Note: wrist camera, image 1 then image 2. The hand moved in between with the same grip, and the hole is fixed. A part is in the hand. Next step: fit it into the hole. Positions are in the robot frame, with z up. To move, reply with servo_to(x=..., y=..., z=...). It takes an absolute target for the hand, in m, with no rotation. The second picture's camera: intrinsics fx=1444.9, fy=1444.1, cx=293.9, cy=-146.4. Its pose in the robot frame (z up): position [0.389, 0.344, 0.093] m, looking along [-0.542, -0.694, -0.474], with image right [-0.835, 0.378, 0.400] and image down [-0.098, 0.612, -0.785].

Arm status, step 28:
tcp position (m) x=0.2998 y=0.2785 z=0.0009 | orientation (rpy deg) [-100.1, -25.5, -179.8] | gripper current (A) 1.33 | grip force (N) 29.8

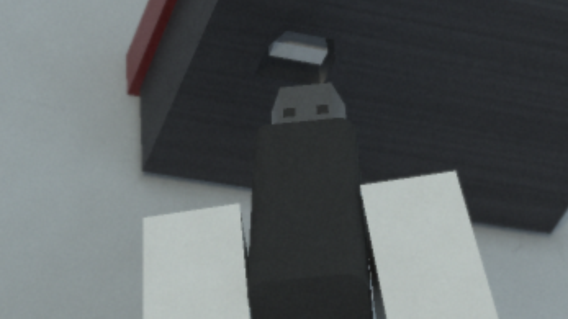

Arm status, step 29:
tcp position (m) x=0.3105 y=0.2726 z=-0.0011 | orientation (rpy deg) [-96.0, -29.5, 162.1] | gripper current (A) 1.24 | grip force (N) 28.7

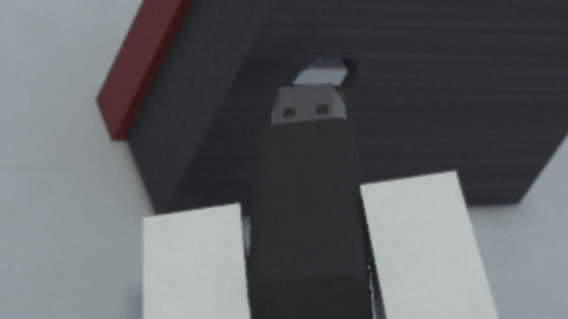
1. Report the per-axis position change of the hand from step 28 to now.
x=0.0107 y=-0.0059 z=-0.0020
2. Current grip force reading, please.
28.7 N
